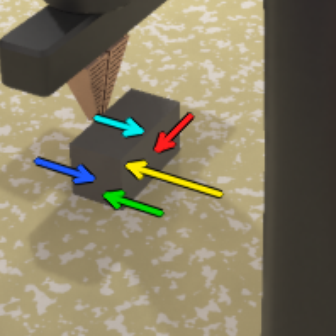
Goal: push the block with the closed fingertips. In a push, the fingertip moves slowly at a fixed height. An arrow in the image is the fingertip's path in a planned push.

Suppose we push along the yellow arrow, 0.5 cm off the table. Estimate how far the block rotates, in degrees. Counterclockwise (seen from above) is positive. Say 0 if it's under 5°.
0
